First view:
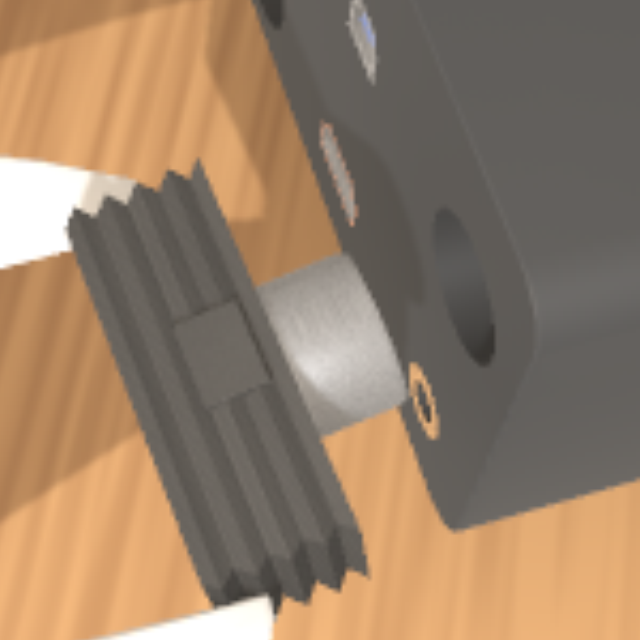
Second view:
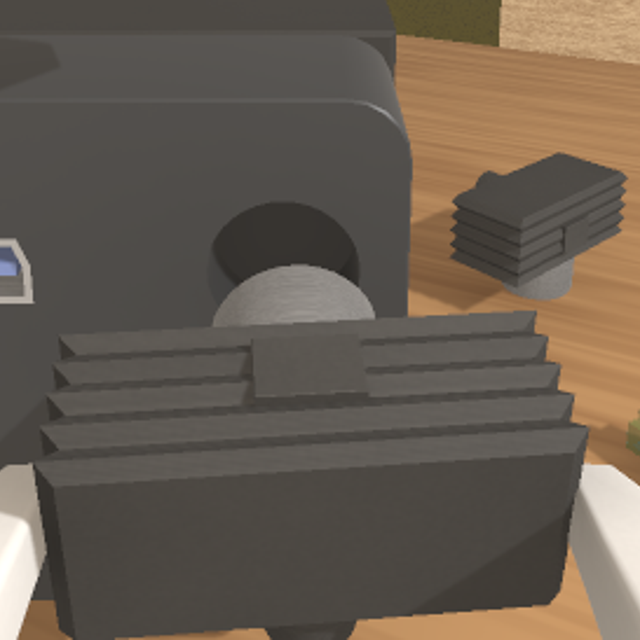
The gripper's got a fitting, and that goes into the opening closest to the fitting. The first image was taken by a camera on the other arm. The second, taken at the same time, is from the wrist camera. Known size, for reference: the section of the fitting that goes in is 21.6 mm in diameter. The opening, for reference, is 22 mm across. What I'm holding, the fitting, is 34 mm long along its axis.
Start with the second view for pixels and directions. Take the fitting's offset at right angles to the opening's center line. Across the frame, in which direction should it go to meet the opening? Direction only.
left
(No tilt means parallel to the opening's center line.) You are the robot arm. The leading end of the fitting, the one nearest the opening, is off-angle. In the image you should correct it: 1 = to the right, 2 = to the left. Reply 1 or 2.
1
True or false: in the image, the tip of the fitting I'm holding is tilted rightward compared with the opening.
False
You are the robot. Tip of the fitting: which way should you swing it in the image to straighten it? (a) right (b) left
a
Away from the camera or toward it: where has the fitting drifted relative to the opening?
Away from it
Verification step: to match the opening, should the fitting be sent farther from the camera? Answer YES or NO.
NO
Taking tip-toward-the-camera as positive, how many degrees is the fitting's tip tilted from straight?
9 degrees
